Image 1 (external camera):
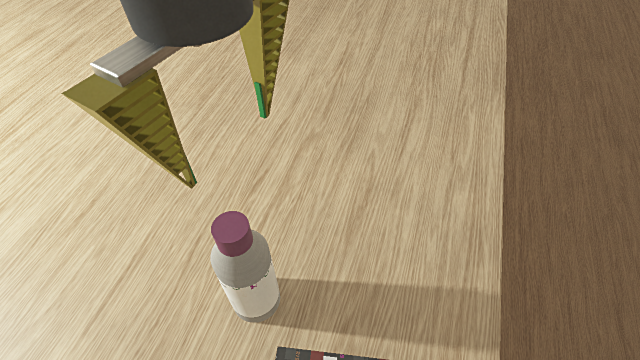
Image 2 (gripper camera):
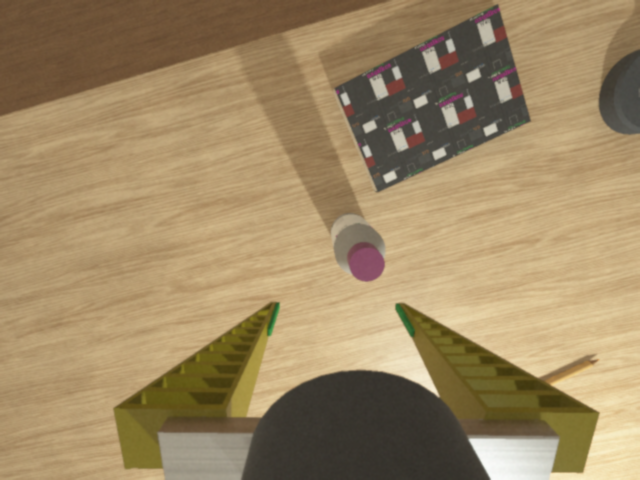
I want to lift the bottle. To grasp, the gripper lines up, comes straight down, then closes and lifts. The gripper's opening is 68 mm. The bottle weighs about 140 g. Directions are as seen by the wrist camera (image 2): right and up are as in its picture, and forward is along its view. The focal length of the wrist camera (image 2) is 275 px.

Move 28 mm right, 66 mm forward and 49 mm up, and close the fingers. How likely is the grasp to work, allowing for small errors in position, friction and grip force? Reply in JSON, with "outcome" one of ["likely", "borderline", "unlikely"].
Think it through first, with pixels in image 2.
Open fingertips: (324, 227) and (406, 228)
Their height above the table: 118 mm
Way in: clear.
Between the pads: nothing. They close 10 mm to the side of it.
Answer: {"outcome": "unlikely"}

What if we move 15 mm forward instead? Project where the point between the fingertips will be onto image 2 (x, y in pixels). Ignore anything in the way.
(335, 299)

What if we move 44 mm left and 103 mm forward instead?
(285, 280)

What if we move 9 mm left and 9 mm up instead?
(321, 289)

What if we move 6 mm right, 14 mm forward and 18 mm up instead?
(344, 272)

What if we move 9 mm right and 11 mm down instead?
(351, 324)

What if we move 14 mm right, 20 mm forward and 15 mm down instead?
(355, 320)

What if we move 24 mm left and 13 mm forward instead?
(298, 300)
